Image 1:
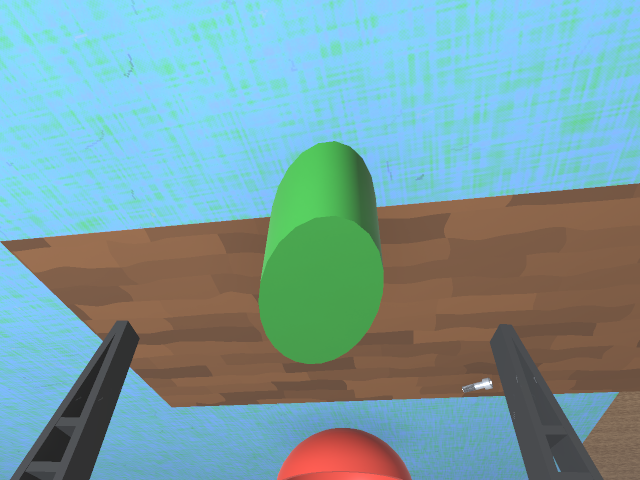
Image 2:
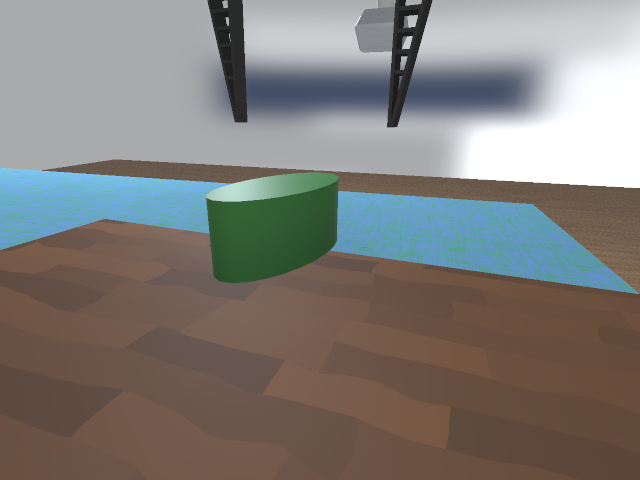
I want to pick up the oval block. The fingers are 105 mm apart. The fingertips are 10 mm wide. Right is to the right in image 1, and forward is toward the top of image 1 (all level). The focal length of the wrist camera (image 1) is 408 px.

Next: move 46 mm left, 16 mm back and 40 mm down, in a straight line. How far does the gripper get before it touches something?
About 53 mm

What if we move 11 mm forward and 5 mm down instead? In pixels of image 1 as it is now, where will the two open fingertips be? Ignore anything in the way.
(128, 293) and (501, 296)

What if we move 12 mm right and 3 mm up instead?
(170, 340) and (539, 344)

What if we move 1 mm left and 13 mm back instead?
(145, 351) and (478, 355)

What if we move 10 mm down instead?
(145, 300) and (485, 303)

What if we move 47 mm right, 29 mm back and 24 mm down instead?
(301, 318) and (579, 320)

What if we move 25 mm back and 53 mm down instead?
(194, 251) and (441, 252)
